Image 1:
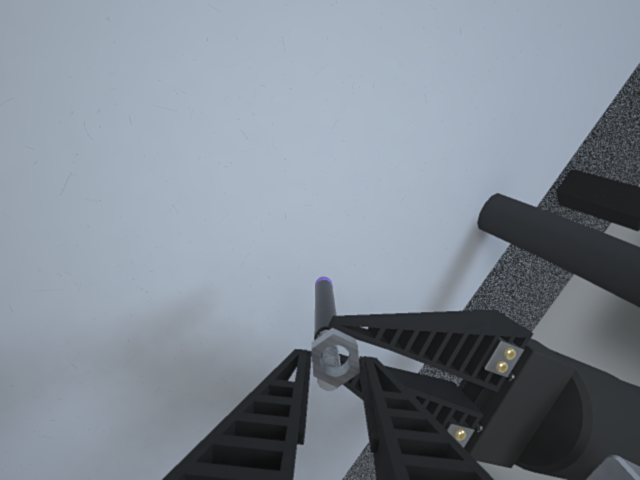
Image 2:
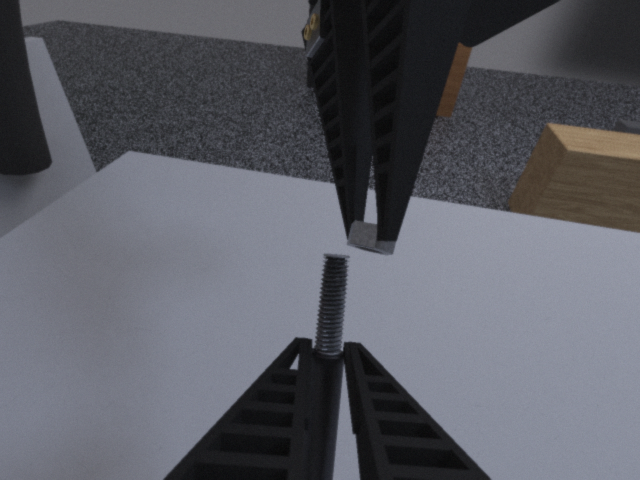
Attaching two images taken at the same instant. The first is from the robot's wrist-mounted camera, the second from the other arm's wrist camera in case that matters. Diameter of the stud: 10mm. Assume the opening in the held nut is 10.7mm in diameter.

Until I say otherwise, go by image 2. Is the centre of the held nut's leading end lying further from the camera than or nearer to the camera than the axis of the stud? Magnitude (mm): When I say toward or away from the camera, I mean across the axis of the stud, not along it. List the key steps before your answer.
Image 2: leading end at (368, 249), stud at (336, 254)
Image 1: leading end at (334, 352), stud at (329, 379)
Let g be the gap along the axis, d the offset away from image 2's camera, and s the offset to the right in image 2
s ≈ 11.4 mm
In image 2 it looks 2.9 mm out along the axis: 1.0 g + 0.04 d = 2.9
In image 1 it looks 2.4 mm across the axis (right is positive): -0.8 d + 0.59 s = 2.4
Solving: g = 2.7 mm, d = 5.4 mm
=> 5.4 mm further

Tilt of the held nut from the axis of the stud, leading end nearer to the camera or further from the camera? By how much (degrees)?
6° nearer

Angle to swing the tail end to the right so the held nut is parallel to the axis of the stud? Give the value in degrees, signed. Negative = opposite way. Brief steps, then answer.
Leading end at (368, 249)
10 mm back along its center line: (375, 223)
If it were straight, that would be at (371, 222)
The difference has a component of 4.1 px to the right
At about 2.73 px/mm, that's 4.1 / 2.73 = 1.5 mm
Its tail end leans asin(1.5 / 10) = 9° that way, so its leading end points to the left
=> -9

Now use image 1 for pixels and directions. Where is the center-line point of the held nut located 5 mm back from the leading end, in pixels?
(335, 357)

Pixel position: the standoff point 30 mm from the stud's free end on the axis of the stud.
(332, 437)

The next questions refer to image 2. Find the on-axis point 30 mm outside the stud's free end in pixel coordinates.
(344, 170)

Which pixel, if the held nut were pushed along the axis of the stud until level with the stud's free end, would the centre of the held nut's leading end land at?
(368, 257)

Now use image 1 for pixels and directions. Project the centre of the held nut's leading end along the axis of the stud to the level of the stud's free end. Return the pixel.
(334, 349)
